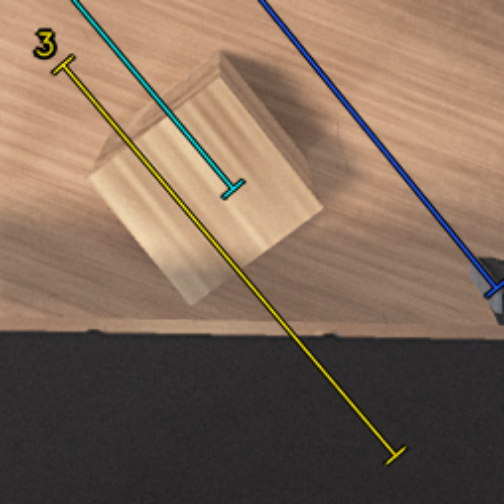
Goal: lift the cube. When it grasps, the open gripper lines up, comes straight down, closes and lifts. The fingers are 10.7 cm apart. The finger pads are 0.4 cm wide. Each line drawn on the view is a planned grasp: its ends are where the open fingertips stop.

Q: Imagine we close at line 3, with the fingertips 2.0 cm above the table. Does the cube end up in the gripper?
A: Yes
